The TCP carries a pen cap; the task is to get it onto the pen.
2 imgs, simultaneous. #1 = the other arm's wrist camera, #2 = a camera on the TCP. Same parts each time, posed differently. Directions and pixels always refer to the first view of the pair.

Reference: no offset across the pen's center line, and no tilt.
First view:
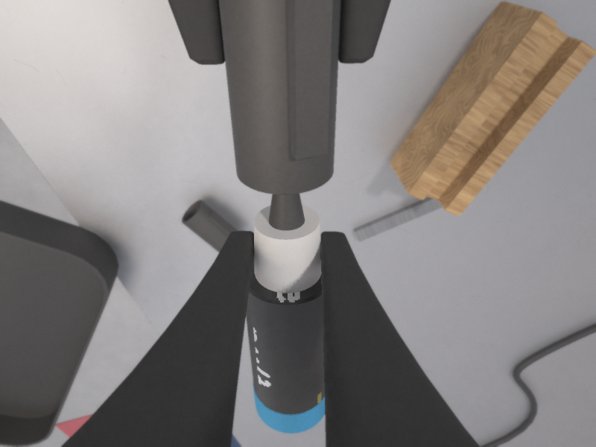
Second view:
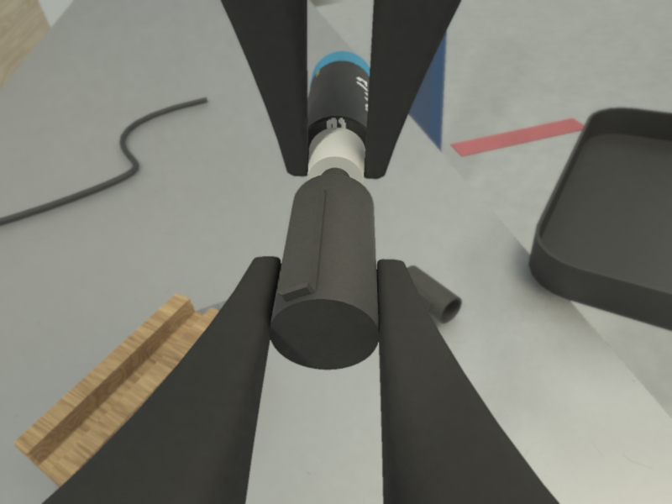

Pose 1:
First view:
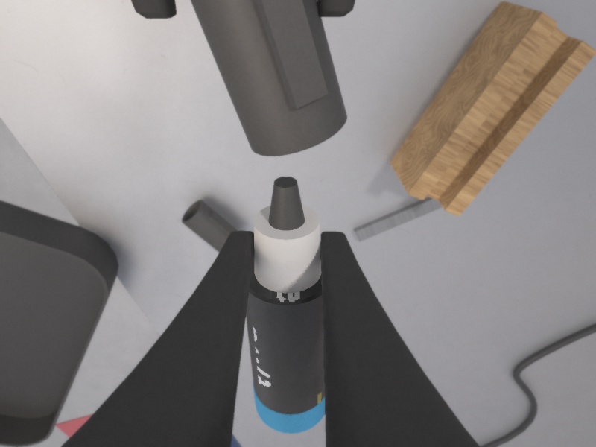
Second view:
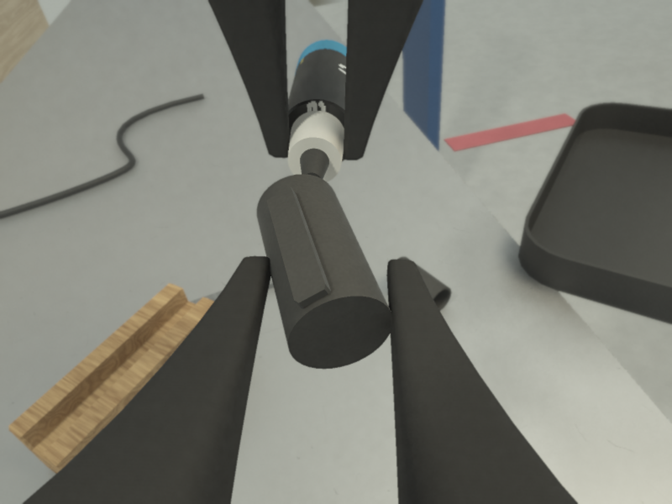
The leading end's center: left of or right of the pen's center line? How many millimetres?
right, 2.8 mm
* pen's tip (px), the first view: x=285, y=181
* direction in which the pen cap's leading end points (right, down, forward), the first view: [0.30, 0.79, 0.53]
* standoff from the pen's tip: 10.4 mm

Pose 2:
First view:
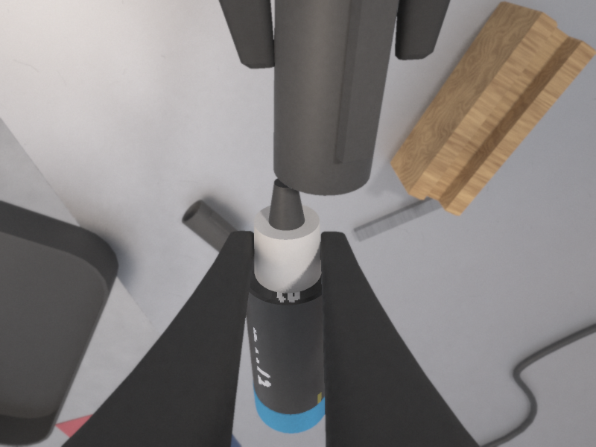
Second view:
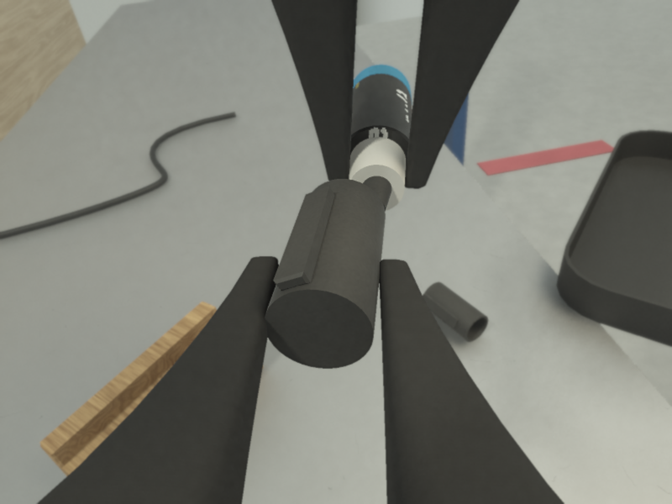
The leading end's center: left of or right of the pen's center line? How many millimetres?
right, 7.3 mm
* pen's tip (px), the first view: x=285, y=181
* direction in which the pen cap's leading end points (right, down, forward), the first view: [-0.04, 0.80, 0.60]
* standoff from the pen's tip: 2.6 mm

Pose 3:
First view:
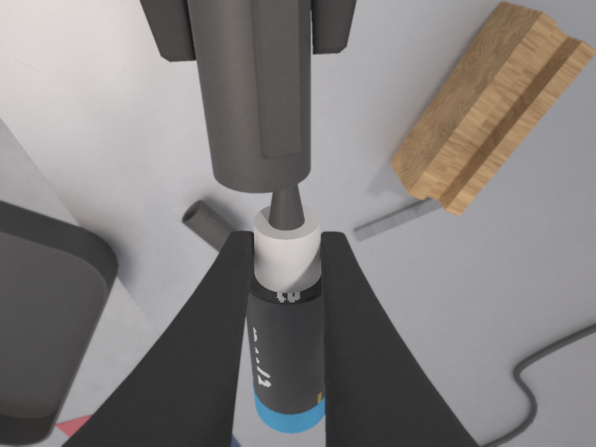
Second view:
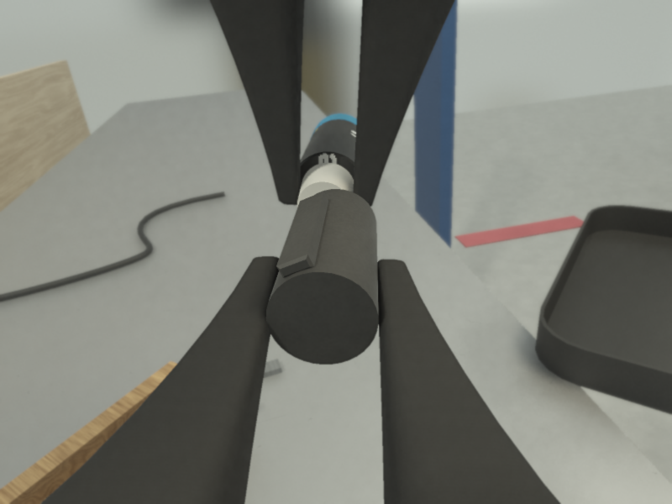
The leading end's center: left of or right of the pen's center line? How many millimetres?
left, 4.6 mm
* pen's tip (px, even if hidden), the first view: x=285, y=181
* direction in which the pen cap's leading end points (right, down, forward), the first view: [0.02, 0.82, 0.57]
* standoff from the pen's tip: 3.1 mm

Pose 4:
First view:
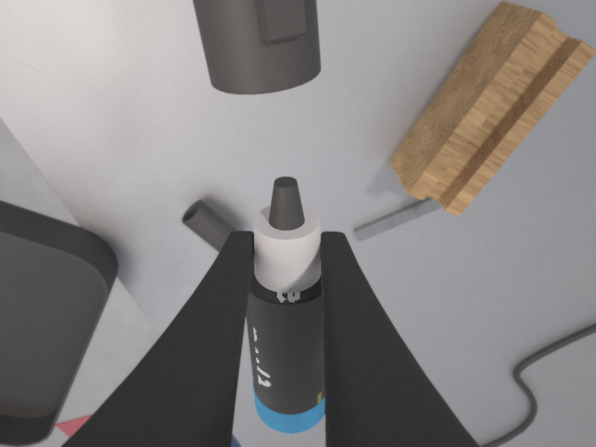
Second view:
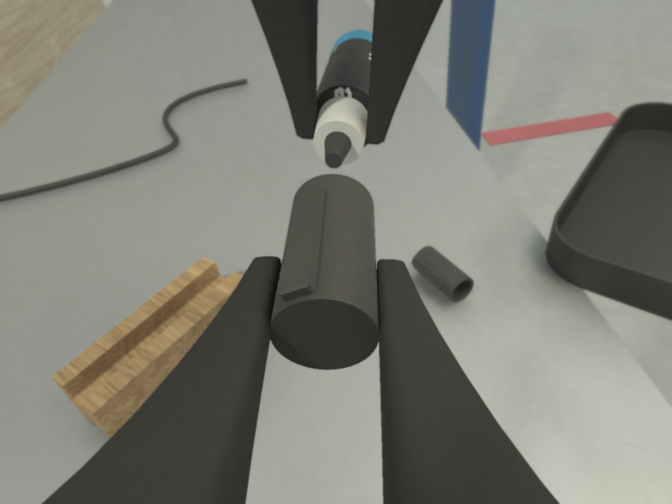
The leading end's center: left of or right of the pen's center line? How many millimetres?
left, 2.9 mm
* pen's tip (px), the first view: x=285, y=181
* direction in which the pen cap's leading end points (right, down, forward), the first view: [0.10, 0.81, 0.58]
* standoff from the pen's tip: 21.4 mm

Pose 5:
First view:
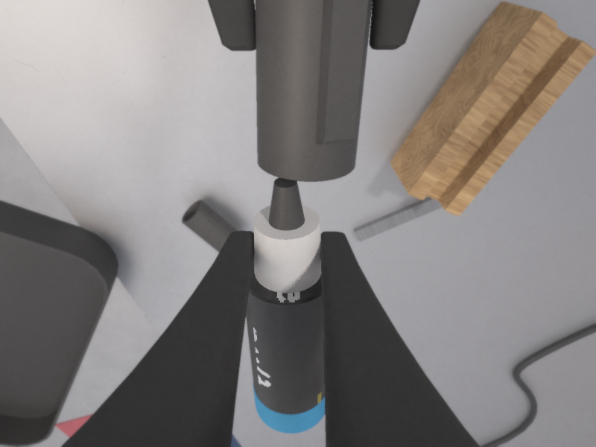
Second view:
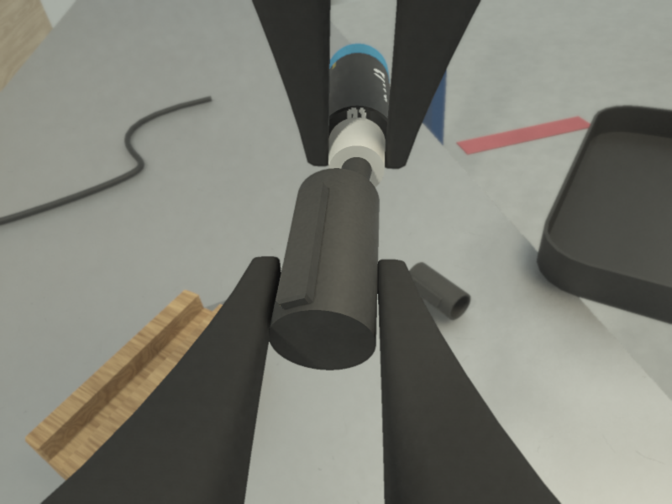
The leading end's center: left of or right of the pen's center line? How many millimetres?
right, 4.2 mm
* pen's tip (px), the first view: x=285, y=181
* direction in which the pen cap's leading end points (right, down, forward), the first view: [-0.03, 0.88, 0.48]
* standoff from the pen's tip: 4.2 mm
